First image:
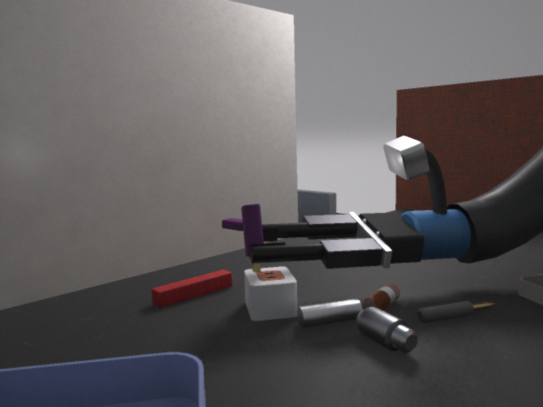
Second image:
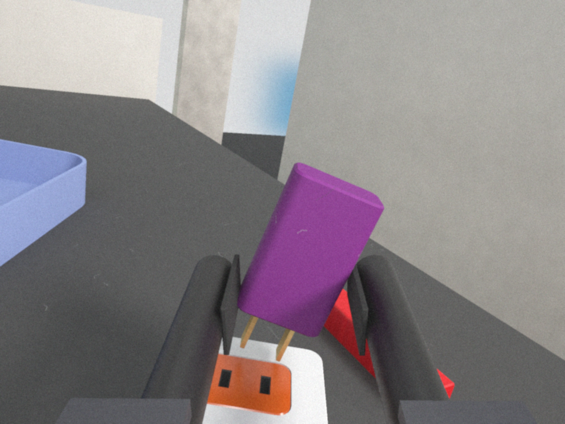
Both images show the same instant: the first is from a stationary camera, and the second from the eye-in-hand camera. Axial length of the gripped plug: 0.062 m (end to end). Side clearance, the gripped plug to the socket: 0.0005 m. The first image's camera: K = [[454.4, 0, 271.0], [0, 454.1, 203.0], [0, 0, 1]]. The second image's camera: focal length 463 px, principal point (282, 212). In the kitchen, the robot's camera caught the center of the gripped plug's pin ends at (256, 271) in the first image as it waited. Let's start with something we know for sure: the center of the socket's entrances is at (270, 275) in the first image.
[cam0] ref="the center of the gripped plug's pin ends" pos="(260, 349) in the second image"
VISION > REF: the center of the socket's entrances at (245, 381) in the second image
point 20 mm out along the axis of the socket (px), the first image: (269, 254)
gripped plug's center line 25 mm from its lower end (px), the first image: (254, 245)
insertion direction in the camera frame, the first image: [0.03, 0.99, 0.15]
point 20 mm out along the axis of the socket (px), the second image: (255, 327)
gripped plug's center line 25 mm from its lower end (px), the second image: (289, 287)
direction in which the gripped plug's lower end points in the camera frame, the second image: [-0.39, 0.87, 0.29]
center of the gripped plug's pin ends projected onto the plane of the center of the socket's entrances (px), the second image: (258, 358)
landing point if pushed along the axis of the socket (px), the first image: (256, 275)
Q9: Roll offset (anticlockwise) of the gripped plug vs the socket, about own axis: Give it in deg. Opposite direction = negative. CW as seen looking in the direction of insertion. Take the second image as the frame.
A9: 0
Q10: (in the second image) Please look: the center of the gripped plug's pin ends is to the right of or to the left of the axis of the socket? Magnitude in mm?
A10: 2.7 mm right
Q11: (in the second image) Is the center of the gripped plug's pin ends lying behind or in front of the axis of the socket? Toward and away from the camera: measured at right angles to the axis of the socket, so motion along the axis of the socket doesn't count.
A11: behind
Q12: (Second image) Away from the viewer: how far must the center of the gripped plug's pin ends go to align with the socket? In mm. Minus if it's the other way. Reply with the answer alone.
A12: -12.4
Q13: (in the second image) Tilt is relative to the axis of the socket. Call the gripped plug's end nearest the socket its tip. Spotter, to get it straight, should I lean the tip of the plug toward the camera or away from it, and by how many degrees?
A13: Away from the camera, 2°
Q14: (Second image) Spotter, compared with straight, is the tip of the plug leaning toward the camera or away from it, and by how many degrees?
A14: Toward the camera, 2°
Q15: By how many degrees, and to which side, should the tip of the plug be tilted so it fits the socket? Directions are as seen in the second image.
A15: 12° to the right
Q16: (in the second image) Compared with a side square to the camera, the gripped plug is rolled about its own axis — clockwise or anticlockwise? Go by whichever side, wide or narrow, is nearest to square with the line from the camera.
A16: anticlockwise
